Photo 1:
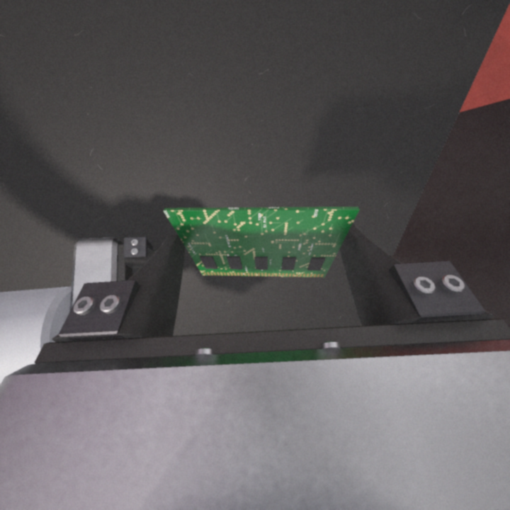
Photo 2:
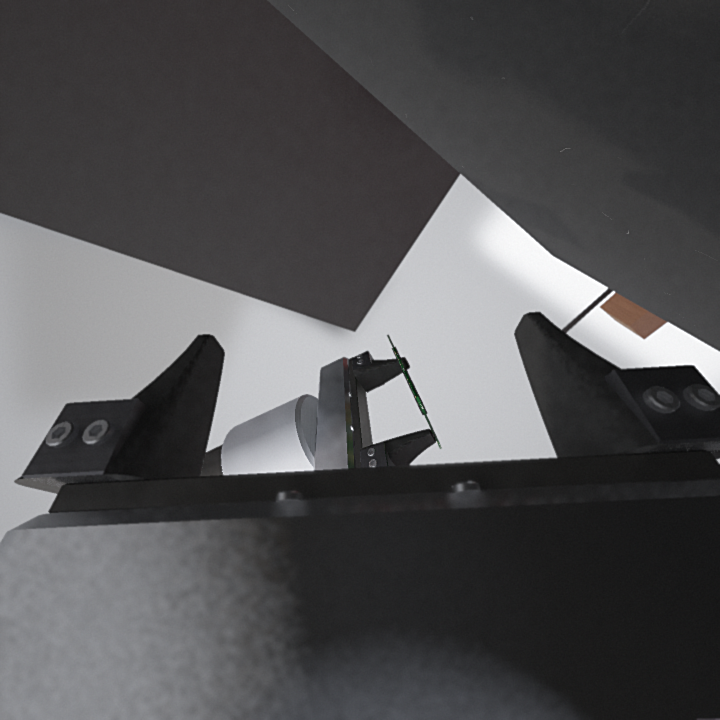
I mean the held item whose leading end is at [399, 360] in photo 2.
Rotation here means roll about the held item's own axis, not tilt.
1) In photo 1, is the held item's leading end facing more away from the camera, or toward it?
Away

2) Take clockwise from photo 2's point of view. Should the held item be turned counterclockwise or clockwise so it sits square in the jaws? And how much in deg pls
5° clockwise

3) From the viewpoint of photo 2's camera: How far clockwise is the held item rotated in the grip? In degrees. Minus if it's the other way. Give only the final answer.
-5

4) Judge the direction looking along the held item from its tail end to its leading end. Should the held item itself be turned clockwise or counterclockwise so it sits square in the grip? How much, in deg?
5° counterclockwise

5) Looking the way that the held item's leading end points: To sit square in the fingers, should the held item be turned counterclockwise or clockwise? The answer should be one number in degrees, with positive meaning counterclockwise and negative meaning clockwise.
5
